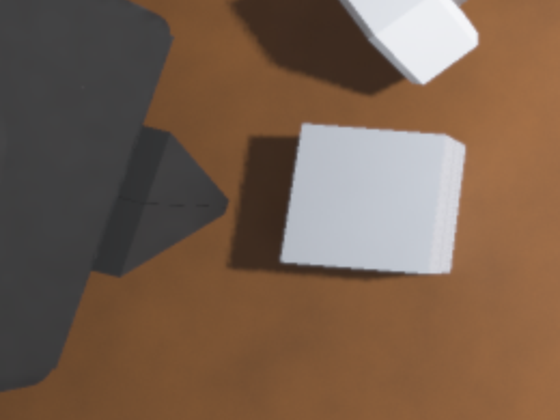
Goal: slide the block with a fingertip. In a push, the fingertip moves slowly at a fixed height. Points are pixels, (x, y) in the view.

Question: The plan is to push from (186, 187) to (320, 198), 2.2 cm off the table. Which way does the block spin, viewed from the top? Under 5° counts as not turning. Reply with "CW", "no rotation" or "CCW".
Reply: no rotation
